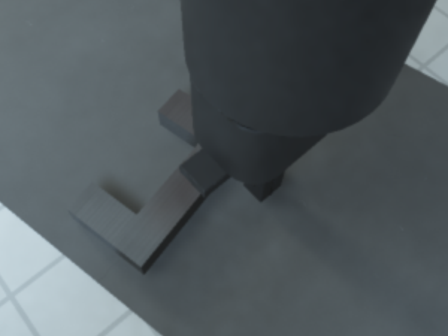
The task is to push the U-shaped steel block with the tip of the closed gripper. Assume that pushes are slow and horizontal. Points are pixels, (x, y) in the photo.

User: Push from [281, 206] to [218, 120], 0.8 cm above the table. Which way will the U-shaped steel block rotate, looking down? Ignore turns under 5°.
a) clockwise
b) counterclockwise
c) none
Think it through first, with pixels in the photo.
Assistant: In the photo, it goes mostly up.
The center of mass is at [170, 181].
The push's line passes right of the center of mass.
Pushing up, right of the center of mass, turns it counterclockwise.
Answer: b
